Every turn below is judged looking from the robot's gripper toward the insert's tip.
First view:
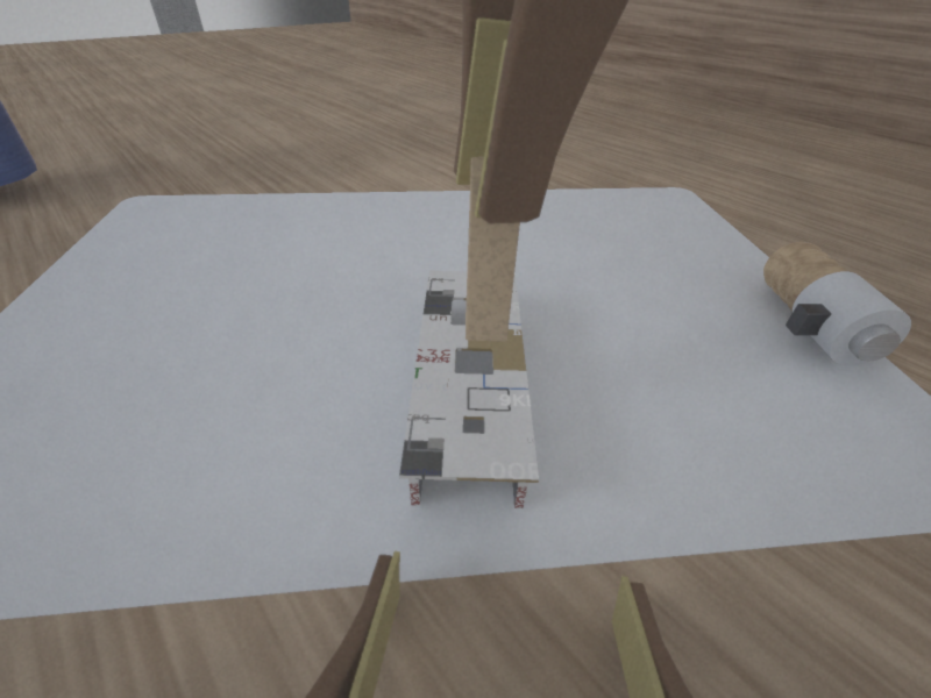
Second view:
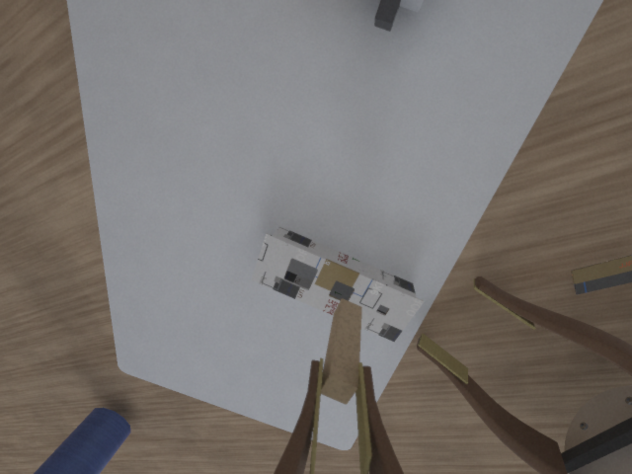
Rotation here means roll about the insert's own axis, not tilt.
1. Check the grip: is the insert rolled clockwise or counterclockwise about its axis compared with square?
Clockwise

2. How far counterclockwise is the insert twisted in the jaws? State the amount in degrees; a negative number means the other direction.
-18

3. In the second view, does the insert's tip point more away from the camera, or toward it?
Away
